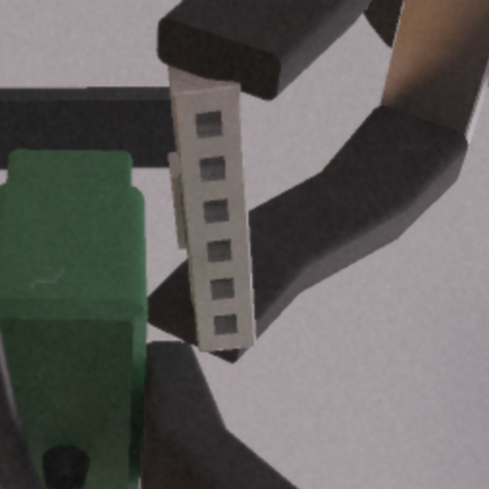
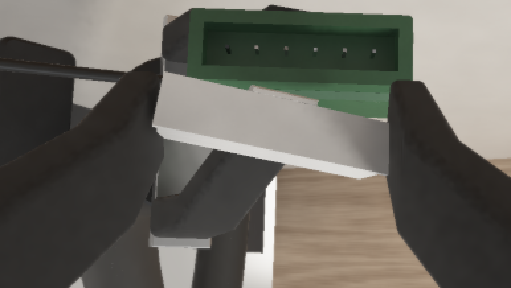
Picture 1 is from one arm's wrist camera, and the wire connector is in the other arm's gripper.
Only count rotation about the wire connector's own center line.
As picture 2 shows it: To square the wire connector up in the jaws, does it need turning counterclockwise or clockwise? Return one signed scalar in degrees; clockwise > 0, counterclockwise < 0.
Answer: -9
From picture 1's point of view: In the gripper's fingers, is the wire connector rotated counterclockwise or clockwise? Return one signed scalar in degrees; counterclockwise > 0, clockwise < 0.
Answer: +9
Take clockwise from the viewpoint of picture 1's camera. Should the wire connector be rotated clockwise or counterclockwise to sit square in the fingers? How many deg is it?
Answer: Clockwise, 9 degrees
